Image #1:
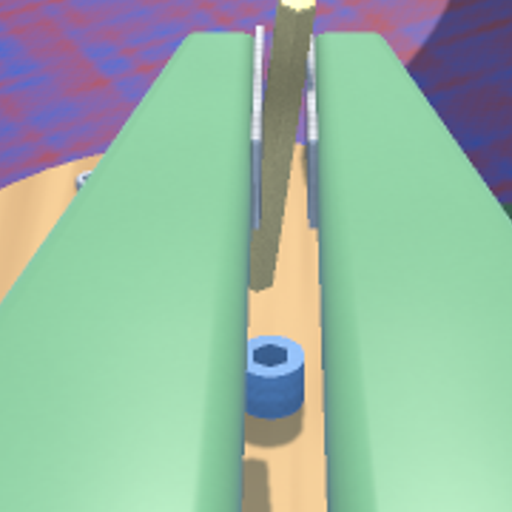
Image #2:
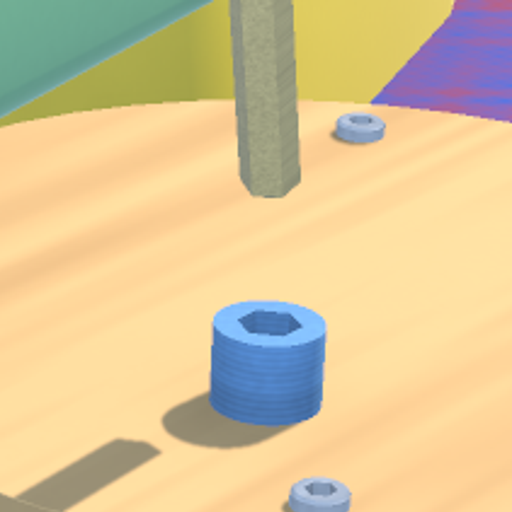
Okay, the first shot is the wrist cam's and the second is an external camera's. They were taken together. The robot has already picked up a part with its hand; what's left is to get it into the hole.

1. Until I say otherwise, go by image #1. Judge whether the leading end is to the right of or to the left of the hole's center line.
left
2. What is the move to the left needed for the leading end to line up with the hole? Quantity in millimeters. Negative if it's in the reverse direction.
-1.6
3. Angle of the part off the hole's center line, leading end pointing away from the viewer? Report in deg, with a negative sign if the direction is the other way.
17
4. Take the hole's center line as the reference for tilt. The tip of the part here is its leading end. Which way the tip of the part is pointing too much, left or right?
It points too much to the left.
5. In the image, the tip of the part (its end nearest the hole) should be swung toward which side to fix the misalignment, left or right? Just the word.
right
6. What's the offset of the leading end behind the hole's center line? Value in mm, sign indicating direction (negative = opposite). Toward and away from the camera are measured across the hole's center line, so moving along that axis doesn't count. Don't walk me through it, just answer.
1.4
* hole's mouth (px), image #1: [270, 355]
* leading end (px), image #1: [256, 279]
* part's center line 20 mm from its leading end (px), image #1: [273, 164]
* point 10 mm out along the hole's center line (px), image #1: [270, 285]
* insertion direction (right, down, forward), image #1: [0.00, 0.88, 0.47]
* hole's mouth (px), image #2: [269, 323]
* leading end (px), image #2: [270, 183]
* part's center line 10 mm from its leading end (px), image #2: [264, 70]
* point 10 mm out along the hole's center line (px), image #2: [277, 194]
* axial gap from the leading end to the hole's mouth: 10.0 mm
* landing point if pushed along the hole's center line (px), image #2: [263, 311]
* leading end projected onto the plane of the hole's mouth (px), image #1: [257, 348]
